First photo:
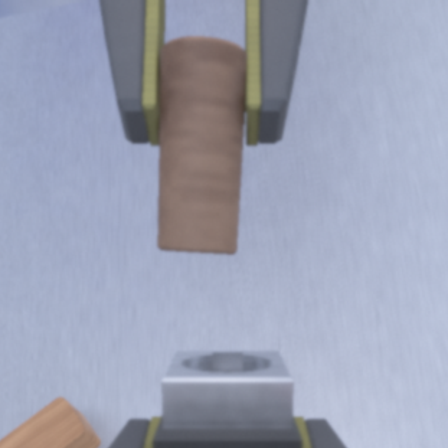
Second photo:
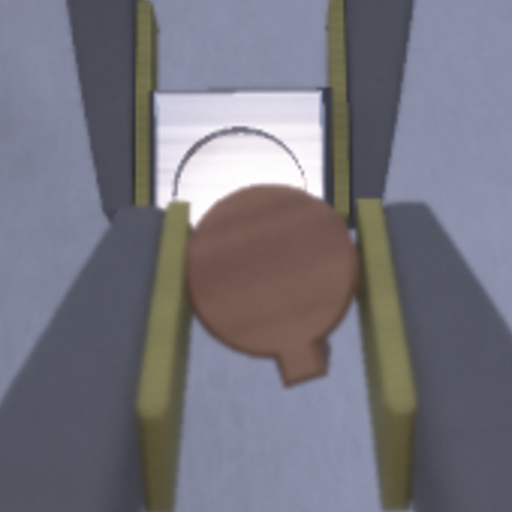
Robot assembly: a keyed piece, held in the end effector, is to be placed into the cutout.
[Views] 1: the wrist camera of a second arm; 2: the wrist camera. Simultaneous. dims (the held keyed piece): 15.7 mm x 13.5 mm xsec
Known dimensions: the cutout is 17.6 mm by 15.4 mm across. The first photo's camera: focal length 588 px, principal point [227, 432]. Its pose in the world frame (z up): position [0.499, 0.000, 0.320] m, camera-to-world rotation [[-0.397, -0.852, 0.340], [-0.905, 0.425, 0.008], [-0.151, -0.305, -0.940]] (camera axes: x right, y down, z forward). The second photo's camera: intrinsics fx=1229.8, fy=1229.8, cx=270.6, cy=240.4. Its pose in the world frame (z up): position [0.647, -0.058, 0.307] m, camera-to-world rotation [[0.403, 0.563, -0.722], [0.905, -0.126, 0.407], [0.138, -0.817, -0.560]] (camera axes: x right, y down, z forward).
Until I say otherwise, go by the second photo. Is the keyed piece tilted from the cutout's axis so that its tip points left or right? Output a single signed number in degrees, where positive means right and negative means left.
3

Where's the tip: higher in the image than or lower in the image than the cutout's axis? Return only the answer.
lower

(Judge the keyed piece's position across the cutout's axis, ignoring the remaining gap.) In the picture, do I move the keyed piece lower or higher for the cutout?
Move it higher in the picture.

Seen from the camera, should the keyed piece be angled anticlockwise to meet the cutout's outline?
No

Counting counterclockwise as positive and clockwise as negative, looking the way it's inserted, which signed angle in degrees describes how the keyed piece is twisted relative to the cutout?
17°

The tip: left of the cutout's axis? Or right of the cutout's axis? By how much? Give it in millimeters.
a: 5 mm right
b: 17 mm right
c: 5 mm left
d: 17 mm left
a

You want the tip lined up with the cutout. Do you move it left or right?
left

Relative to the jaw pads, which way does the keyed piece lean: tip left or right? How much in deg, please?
3 degrees right

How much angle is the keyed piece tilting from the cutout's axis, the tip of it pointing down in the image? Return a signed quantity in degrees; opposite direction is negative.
-1

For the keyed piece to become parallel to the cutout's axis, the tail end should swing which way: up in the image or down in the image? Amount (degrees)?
1 degree up
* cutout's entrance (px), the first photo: [227, 362]
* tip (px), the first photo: [197, 252]
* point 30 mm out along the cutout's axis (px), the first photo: [227, 163]
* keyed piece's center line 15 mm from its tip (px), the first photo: [200, 155]
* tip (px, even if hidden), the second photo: [287, 266]
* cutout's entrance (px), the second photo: [239, 193]
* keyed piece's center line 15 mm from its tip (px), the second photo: [279, 268]
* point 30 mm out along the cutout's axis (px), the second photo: [230, 173]
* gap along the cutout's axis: 17 mm
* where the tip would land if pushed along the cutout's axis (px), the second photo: [285, 267]
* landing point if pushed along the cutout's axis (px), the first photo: [198, 353]
